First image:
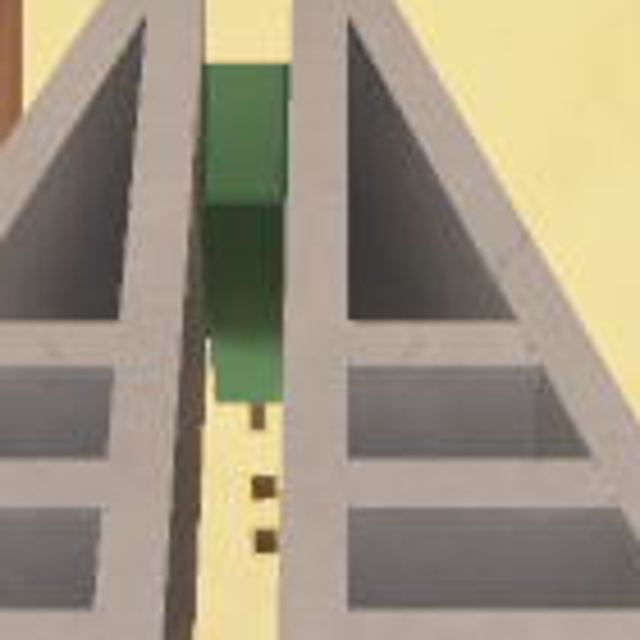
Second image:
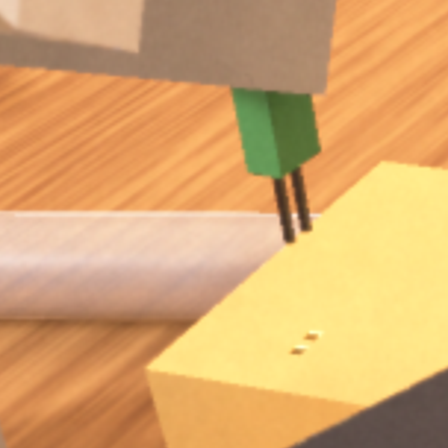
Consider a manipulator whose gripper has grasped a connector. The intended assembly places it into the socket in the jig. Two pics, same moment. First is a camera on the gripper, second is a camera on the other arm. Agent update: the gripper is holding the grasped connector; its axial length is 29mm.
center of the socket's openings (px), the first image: (264, 512)
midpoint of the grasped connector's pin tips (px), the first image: (258, 397)
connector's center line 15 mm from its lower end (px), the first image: (252, 271)
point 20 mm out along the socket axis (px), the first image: (256, 382)
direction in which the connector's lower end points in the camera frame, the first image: [0.00, 0.56, 0.83]
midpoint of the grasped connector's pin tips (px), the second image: (298, 236)
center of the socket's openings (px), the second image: (304, 342)
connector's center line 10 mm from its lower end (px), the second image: (279, 134)
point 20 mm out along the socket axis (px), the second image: (259, 146)
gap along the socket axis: 9.8 mm
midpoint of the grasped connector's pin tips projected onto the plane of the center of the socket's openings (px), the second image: (318, 328)
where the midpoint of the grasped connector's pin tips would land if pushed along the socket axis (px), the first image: (262, 459)
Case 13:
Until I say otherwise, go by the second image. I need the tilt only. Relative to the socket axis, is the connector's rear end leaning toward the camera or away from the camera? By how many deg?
2 degrees away
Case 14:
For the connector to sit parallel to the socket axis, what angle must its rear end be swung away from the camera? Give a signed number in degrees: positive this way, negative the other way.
-2
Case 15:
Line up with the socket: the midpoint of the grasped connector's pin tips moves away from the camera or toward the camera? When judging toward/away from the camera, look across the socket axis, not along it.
toward
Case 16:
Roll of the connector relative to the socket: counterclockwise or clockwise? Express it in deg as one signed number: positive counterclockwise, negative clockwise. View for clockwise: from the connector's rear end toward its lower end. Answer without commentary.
-2
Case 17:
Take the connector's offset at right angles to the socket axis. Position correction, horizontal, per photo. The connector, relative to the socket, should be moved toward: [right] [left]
Left
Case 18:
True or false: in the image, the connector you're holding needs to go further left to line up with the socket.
True
